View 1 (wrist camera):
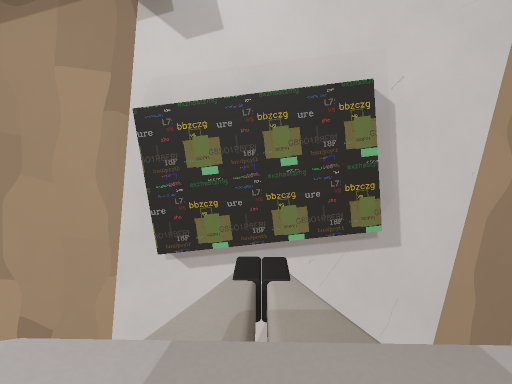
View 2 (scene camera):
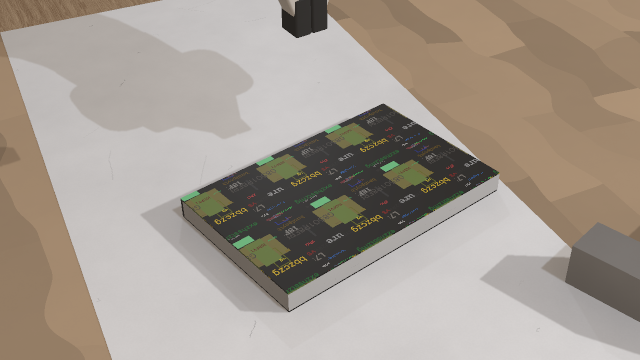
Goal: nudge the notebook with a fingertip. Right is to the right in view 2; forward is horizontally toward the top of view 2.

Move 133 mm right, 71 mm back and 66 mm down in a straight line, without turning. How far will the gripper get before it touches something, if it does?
All the way
